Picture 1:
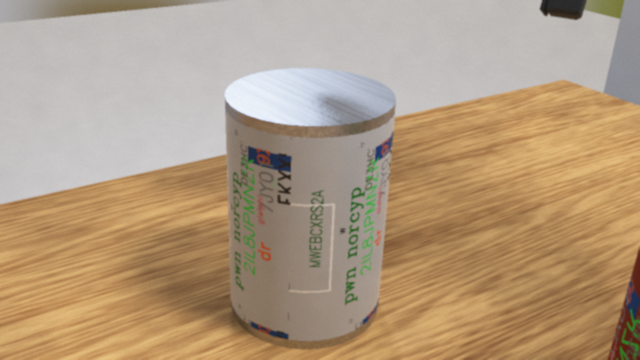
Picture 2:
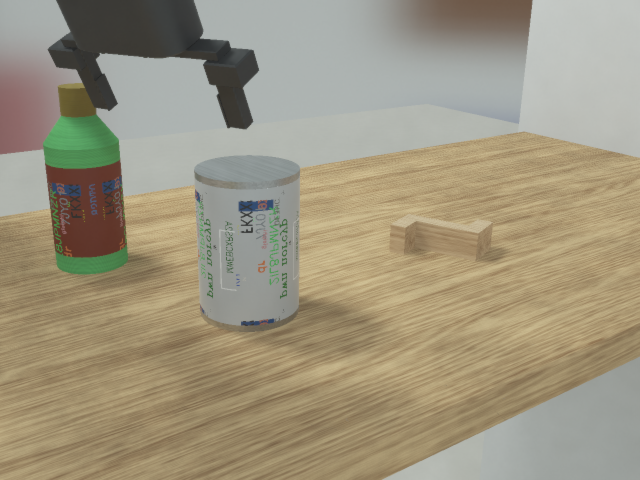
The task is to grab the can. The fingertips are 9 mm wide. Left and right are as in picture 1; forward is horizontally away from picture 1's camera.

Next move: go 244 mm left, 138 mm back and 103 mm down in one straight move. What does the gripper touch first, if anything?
Nothing
